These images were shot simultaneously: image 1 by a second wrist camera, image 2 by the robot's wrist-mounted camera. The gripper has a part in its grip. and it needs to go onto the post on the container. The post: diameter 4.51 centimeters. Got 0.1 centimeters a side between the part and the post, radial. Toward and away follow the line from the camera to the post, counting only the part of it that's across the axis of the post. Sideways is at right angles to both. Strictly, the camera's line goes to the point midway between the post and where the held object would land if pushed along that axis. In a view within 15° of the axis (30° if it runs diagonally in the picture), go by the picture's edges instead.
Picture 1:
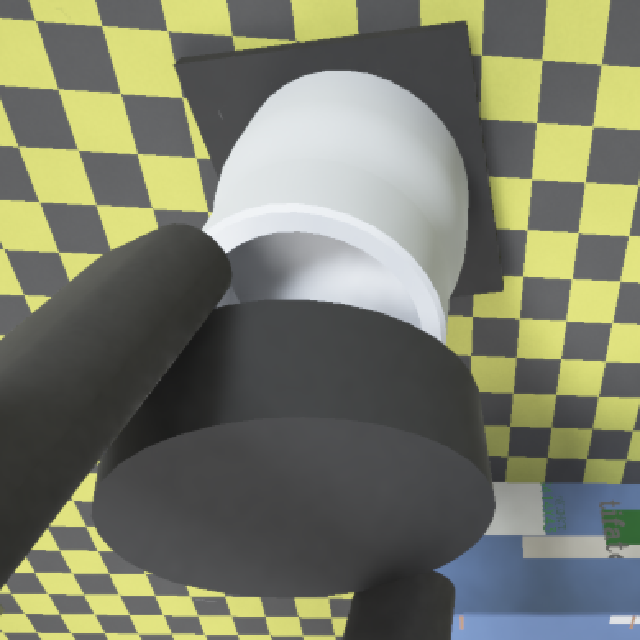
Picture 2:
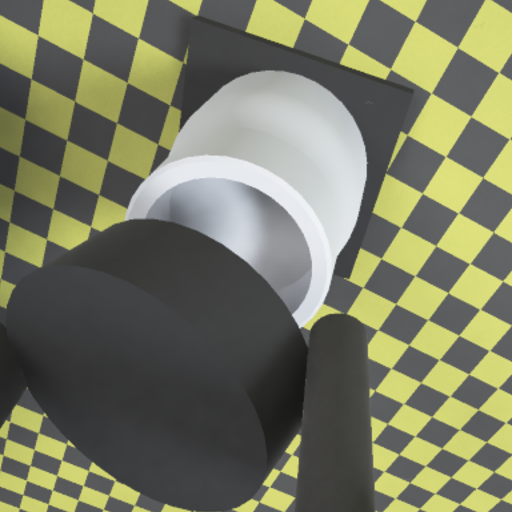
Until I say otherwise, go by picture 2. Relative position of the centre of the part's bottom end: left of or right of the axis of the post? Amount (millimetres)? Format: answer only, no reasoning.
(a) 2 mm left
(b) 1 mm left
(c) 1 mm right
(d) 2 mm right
d
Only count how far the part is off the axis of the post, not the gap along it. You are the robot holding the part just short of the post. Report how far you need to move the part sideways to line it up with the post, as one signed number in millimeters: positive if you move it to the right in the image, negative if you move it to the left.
-2 mm
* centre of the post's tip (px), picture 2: [226, 261]
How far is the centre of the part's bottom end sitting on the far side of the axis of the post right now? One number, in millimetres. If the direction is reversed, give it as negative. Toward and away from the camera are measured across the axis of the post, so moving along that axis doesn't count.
4
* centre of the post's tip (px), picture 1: [313, 333]
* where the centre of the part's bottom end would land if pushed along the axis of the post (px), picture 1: [334, 325]
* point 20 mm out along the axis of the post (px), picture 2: [198, 313]
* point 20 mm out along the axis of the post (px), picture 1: [291, 407]
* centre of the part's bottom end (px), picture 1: [308, 420]
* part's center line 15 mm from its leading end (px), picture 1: [308, 512]
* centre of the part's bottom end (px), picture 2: [192, 346]
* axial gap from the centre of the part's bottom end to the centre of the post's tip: 25 mm
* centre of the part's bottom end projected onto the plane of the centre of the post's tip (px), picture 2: [228, 278]
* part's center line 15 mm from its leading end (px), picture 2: [139, 396]
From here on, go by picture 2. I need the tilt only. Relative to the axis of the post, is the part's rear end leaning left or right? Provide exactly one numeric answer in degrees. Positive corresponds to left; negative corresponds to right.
15
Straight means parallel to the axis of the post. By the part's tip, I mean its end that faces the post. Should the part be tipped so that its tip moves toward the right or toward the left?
Its tip should move toward the left.
